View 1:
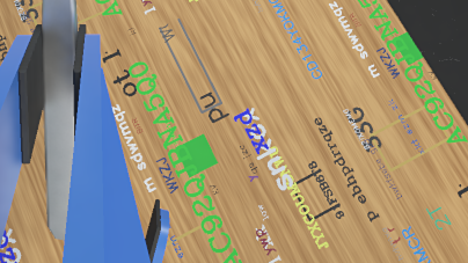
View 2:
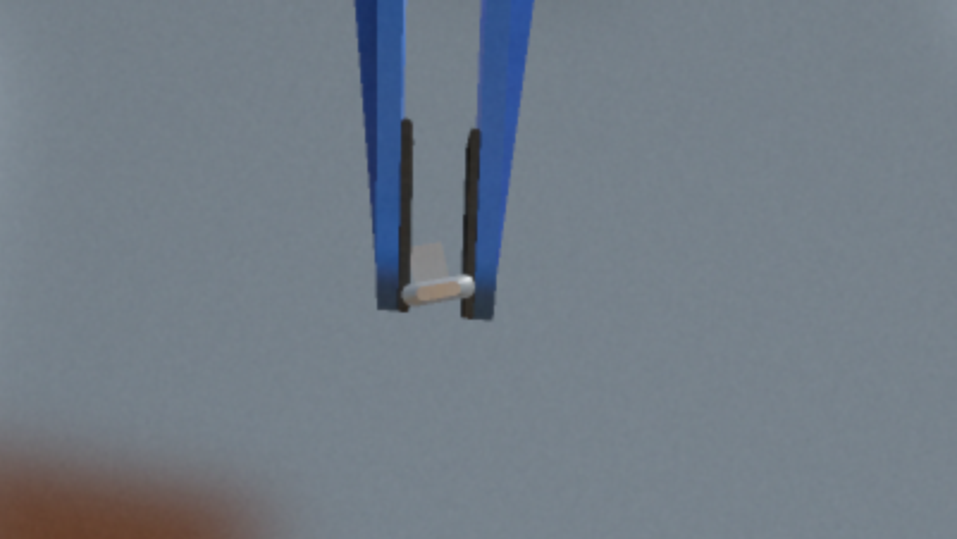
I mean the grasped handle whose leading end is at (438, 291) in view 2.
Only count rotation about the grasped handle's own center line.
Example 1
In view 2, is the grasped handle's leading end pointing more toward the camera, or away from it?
toward
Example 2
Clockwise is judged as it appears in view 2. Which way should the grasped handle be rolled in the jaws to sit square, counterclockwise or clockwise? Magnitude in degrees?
clockwise, 15°
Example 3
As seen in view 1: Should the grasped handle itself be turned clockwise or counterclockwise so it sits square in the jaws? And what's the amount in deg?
counterclockwise, 15°
